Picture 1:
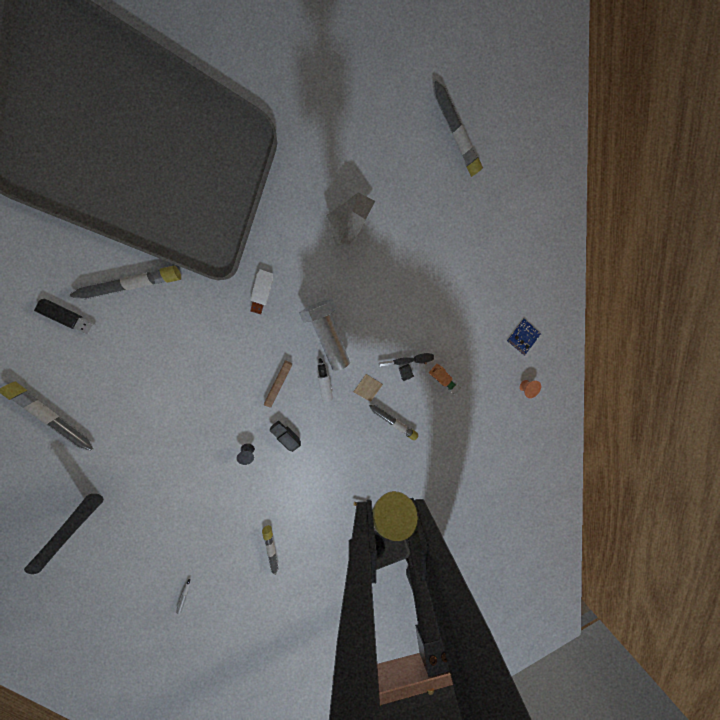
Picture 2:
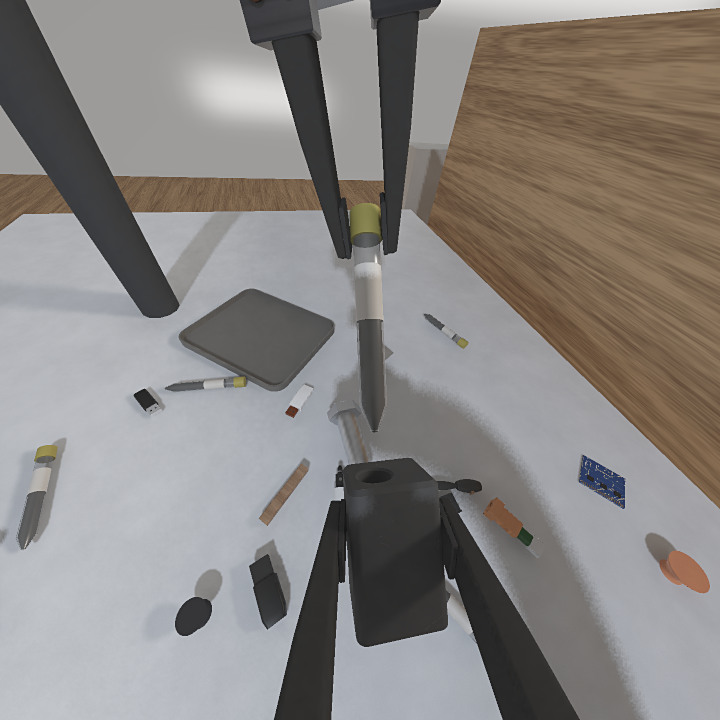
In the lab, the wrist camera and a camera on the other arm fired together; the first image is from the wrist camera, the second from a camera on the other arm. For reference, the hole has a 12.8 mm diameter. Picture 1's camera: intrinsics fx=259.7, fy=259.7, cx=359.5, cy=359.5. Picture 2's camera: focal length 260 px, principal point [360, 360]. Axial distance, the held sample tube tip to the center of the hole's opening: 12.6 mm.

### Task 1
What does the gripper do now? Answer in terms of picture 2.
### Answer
Shift the held sample tube 1.1 mm left and 14.6 mm towards the camera. Then push it straight in.
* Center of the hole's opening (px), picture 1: [375, 546]
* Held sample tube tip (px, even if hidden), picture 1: [374, 519]
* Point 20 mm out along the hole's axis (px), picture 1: [377, 548]
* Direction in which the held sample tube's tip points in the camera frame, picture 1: [-0.02, 0.54, 0.84]
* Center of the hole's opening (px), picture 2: [374, 474]
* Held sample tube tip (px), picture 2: [374, 431]
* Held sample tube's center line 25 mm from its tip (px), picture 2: [372, 373]
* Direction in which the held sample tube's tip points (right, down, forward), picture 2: [0.04, 1.00, -0.04]
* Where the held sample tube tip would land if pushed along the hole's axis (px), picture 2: [376, 461]
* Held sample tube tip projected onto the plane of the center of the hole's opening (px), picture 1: [373, 519]
